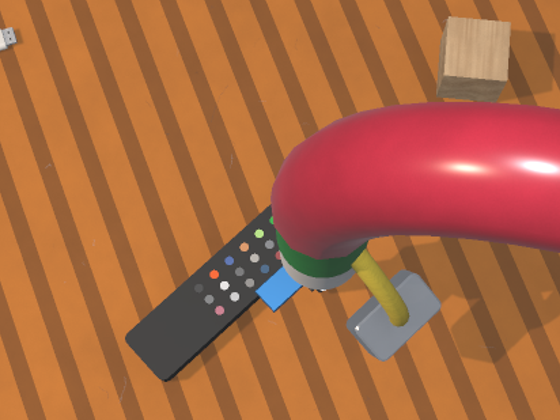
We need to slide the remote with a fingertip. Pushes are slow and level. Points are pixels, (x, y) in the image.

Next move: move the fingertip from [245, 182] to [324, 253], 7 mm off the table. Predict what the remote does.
It slides, and turns clockwise by about 30° (seen from above).
